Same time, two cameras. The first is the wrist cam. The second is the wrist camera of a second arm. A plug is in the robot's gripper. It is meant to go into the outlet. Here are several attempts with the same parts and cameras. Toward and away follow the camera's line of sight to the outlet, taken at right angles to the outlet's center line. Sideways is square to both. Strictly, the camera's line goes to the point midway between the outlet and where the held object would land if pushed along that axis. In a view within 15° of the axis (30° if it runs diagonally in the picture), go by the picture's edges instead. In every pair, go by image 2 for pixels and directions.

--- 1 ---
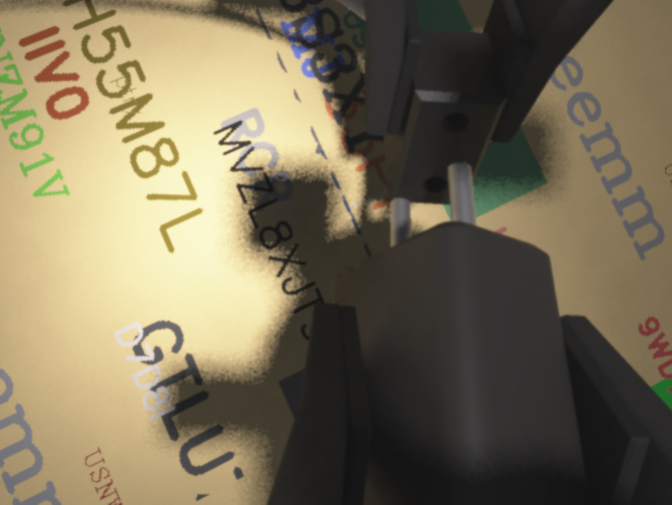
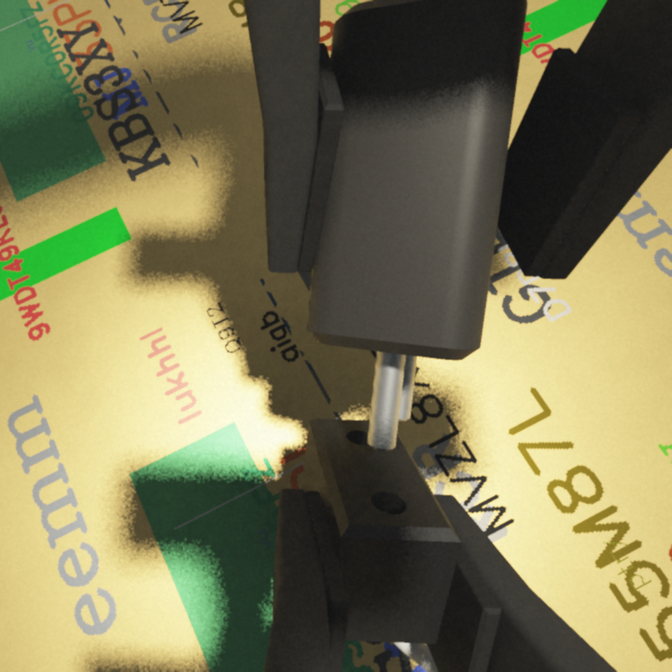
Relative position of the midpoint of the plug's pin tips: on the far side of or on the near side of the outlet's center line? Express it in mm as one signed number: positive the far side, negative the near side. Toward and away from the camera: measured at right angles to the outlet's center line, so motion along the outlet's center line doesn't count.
4.6

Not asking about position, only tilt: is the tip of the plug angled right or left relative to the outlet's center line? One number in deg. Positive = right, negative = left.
3

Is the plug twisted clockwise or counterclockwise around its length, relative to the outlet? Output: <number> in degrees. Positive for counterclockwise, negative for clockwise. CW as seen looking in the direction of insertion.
-26

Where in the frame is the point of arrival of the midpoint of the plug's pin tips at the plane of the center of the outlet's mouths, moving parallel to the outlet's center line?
(386, 455)

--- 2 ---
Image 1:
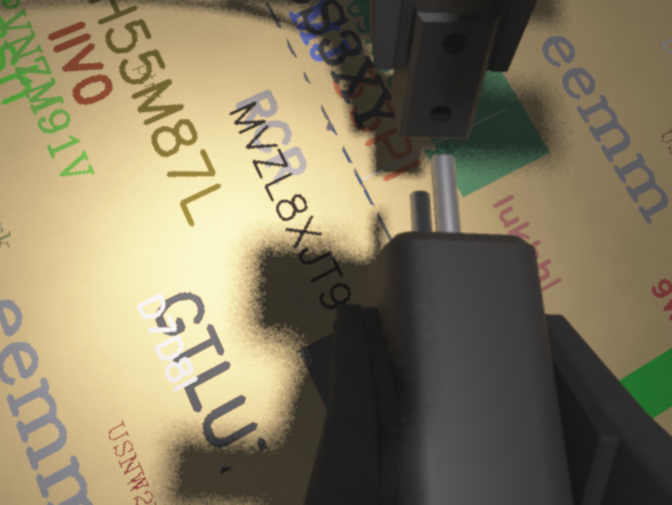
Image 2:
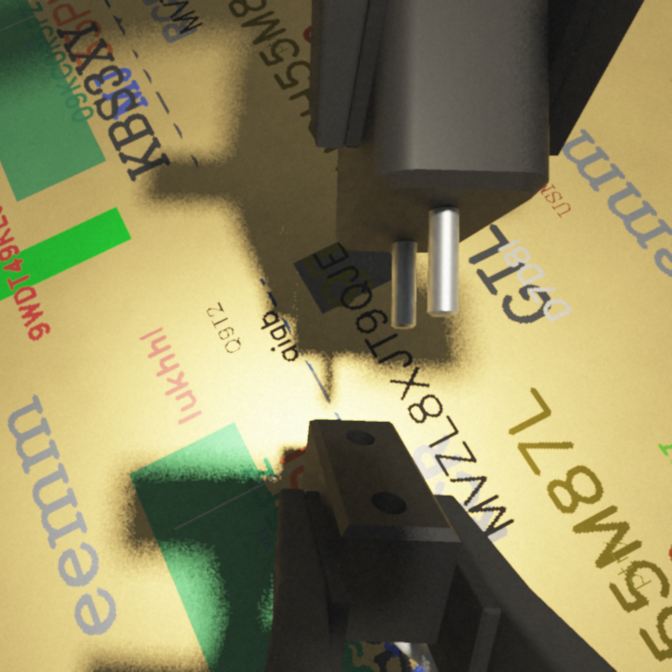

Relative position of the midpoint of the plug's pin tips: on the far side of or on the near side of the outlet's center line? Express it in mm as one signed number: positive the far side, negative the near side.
8.8

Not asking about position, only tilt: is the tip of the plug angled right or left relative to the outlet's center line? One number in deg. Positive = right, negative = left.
8

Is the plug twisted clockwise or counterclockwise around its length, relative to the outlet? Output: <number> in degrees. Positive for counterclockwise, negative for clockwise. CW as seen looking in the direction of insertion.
-2

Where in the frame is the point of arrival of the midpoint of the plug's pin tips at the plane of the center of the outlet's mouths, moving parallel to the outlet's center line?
(398, 446)
